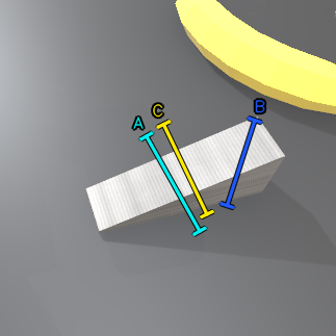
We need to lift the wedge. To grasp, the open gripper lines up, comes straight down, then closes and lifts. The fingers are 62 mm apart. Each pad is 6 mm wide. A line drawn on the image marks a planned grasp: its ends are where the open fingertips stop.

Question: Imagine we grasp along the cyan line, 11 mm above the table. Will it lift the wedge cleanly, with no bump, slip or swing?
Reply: Yes.
